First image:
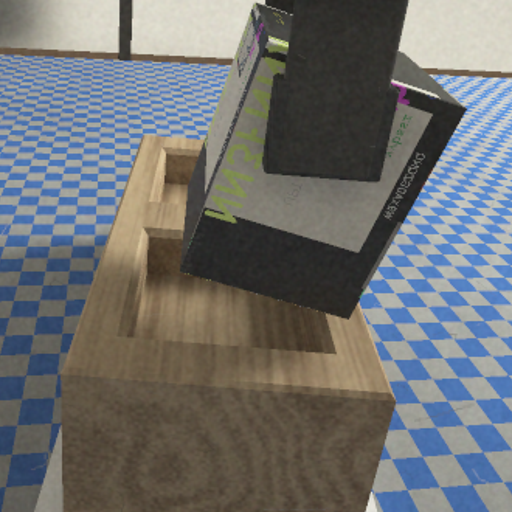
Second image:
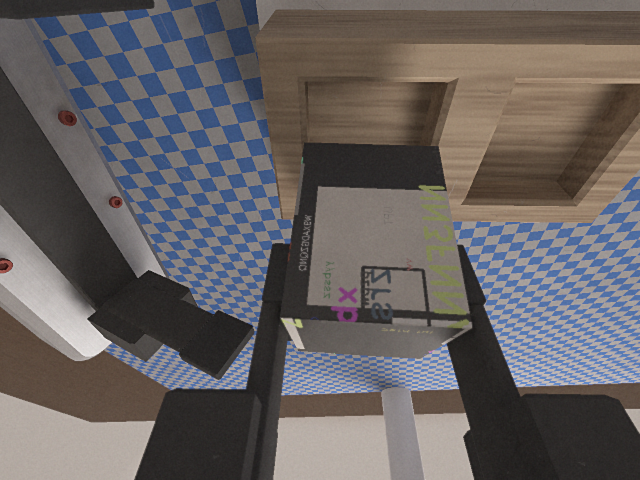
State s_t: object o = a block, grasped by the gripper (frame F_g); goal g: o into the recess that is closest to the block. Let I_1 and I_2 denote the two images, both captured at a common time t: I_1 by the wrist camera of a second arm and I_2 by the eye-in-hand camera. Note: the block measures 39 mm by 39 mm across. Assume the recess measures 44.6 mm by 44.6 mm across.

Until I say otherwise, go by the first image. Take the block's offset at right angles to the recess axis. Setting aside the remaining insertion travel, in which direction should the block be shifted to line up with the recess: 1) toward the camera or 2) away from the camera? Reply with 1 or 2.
2

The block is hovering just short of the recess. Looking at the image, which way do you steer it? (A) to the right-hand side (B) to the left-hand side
B

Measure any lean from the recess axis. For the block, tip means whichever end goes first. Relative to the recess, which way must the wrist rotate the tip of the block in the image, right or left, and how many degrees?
Right, 13.7 degrees
